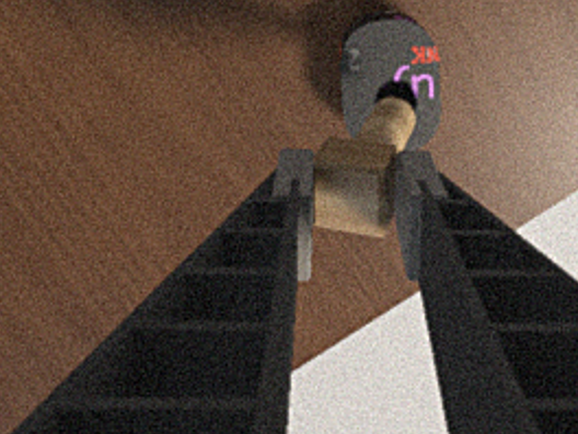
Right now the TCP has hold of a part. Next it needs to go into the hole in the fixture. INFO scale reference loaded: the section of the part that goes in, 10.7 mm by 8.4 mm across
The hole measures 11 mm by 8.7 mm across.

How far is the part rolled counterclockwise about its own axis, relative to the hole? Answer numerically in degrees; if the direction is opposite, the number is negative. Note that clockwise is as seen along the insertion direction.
-5

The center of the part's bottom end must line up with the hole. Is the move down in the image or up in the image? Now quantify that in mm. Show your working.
Tip at [393, 118], hole at [396, 100]
Gap along the axis ≈ 21.7 mm
Pushed straight in, it lands at [387, 97]
Its miss has a component of 3.0 px up in the image
Scale that way ≈ 3.6 px/mm
Offset = 3.0 / 3.6 = 0.8 mm
Final answer: 0.8 mm down

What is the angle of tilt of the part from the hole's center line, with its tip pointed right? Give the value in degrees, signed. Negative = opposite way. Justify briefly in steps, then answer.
Tip at [393, 118]
30 mm back along its center line: [360, 176]
If it were straight, that would be at [405, 155]
The difference has a component of 44.7 px left
At about 4.79 px/mm, that's 44.7 / 4.79 = 9.3 mm
Its rear end leans asin(9.3 / 30) = 18° that way, so its tip points right
Final answer: 18

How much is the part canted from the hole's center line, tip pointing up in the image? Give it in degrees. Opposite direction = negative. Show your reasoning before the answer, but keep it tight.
Tip at [393, 118]
30 mm back along its center line: [360, 176]
If it were straight, that would be at [405, 155]
The difference has a component of 23.7 px down in the image
At about 4.65 px/mm, that's 23.7 / 4.65 = 5.1 mm
Its rear end leans asin(5.1 / 30) = 10° that way, so its tip points up in the image
Final answer: 10

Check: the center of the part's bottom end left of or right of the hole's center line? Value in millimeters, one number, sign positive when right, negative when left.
-2.5

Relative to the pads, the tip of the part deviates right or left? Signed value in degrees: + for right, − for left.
18

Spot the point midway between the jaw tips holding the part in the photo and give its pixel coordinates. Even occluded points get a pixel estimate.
[354, 186]

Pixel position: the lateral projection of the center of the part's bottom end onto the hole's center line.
[403, 121]
